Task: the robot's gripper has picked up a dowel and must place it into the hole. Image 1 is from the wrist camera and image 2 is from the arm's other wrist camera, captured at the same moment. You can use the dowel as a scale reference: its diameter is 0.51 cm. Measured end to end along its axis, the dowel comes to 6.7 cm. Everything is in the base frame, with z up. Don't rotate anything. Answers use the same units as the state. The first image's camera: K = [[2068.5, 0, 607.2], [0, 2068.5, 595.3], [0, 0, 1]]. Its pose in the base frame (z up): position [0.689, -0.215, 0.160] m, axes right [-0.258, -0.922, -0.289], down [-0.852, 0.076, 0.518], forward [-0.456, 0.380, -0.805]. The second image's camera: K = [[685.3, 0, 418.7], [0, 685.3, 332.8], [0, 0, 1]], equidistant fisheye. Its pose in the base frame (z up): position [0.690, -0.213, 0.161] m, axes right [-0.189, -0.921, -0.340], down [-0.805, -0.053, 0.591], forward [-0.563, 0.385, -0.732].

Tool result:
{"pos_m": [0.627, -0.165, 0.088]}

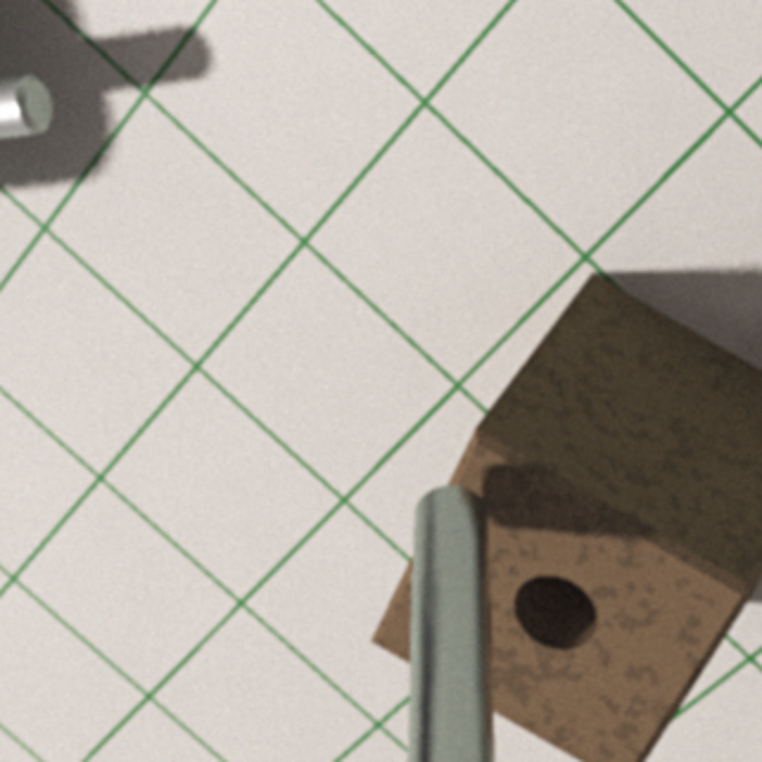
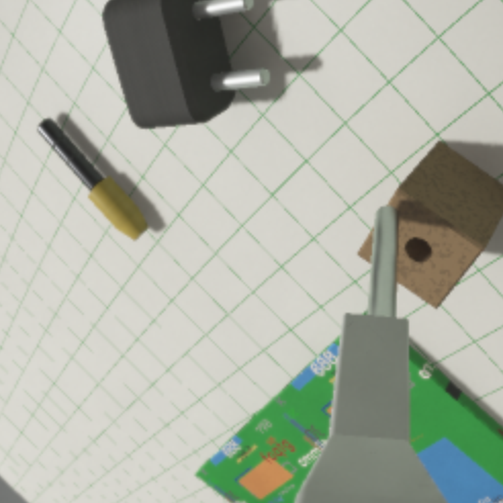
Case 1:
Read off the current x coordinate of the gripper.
0.627
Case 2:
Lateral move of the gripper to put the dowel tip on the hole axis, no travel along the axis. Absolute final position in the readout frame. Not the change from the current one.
[0.617, -0.169, 0.088]
